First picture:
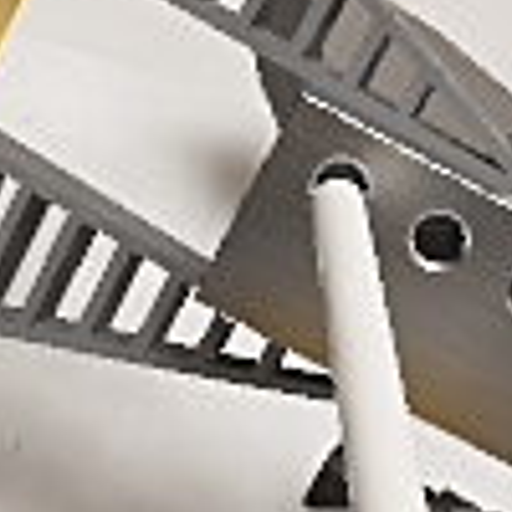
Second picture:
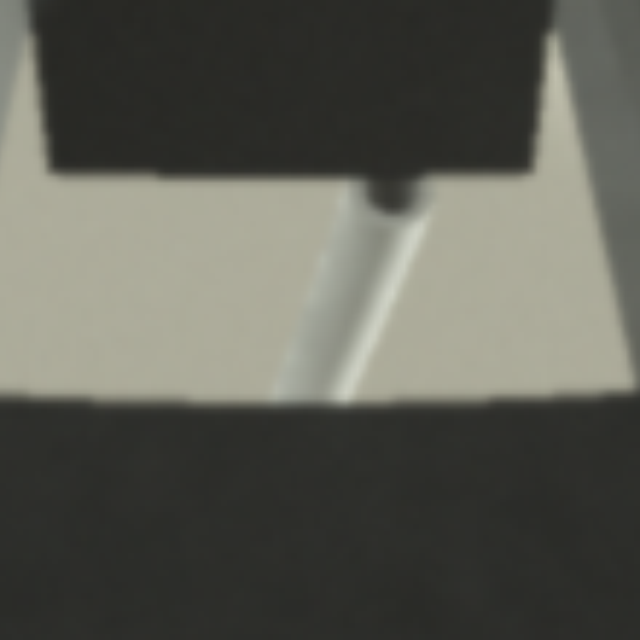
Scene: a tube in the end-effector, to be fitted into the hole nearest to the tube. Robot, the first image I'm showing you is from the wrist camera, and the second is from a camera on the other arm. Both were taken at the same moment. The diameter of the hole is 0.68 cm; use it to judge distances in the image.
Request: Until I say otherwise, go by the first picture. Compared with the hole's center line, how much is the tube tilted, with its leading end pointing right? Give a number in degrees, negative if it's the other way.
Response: -6
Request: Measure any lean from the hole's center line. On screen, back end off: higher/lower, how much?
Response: Lower, 13°
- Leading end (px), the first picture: [337, 204]
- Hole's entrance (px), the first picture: [341, 187]
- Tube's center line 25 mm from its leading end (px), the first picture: [352, 296]
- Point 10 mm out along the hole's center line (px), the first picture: [337, 201]
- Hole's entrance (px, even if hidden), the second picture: [396, 72]
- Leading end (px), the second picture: [391, 190]
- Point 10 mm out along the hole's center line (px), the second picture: [391, 168]
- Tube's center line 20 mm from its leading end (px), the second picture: [345, 307]
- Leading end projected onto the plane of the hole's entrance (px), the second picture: [397, 72]
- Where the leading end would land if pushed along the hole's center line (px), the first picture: [341, 186]
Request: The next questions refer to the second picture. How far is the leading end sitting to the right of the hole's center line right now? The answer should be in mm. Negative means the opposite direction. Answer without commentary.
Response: 0.1
